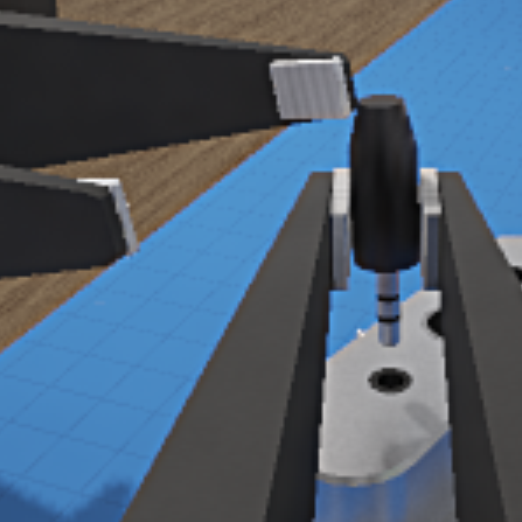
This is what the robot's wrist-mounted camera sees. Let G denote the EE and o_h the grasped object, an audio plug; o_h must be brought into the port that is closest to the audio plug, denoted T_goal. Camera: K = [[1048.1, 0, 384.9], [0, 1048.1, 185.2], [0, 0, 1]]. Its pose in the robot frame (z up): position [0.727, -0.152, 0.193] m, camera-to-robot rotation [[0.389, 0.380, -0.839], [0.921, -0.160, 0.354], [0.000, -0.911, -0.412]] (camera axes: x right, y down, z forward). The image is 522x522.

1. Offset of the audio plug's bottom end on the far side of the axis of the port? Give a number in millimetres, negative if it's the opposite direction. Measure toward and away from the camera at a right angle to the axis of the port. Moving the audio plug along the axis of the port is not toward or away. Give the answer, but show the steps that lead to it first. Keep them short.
Lower end at [390, 343], port at [390, 380]
Gap along the axis ≈ 7.5 mm
Pushed straight in, it lands at [390, 384]
Its miss has a component of 3.7 px to the near side
Scale that way ≈ 3.76 px/mm
Offset = 3.7 / 3.76 = 1.0 mm
Answer: -1.0

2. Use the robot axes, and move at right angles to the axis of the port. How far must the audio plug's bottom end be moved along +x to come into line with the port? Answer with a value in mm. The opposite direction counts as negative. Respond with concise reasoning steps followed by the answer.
Move right ≈ 0.1 mm, along [0.39, 0.92, 0.00]
Move to the far side ≈ 1.0 mm, along [-0.92, 0.39, 0.00]
x: 0.1 × 0.39 + 1.0 × -0.92 = -0.9 mm
Answer: -0.9

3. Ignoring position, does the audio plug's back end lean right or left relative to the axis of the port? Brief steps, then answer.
Lower end at [390, 343]
30 mm back along its center line: [383, 155]
If it were straight, that would be at [390, 161]
The difference has a component of 7.4 px left
At about 7.1 px/mm, that's 7.4 / 7.1 = 1.0 mm
Its back end leans asin(1.0 / 30) = 2° that way, so its lower end points right
Answer: left

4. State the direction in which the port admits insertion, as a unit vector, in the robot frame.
[0.00, 0.00, -1.00]

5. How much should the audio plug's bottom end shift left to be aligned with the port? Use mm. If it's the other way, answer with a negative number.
-0.1

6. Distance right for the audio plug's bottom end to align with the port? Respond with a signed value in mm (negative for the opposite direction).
0.1

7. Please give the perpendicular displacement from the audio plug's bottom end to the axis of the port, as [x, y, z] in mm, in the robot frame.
[-0.9, 0.5, 0.0]

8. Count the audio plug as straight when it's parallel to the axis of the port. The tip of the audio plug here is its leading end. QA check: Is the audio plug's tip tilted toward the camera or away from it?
The tip is tilted 4° toward the camera.

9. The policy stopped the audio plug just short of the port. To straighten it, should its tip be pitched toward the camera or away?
Its tip should be pitched away from the camera.
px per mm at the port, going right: 6.4
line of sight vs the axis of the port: 55°
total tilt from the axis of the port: 5°
